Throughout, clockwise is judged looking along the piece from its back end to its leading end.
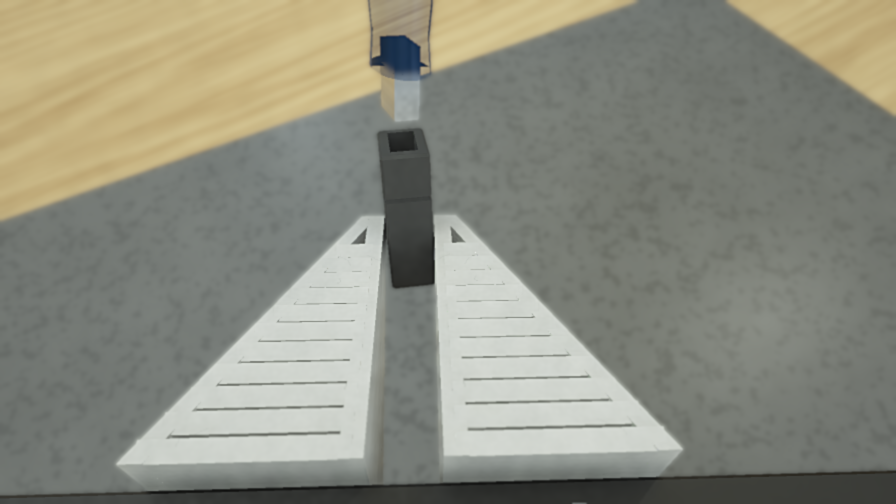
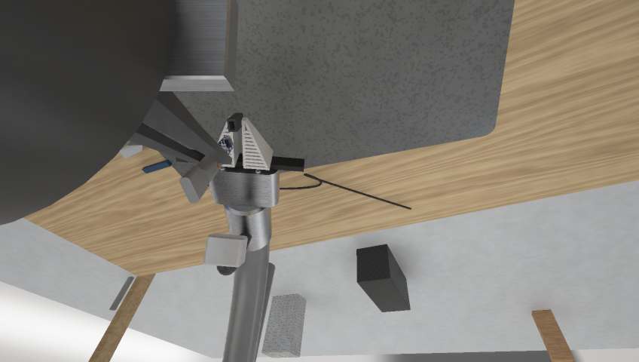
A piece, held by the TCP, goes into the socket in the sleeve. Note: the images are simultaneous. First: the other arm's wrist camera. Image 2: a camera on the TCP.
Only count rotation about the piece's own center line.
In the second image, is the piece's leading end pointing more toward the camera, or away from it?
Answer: away
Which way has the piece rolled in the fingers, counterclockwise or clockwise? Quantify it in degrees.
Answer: counterclockwise, 13°
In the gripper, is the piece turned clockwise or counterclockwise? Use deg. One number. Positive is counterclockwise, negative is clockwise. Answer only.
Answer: 13
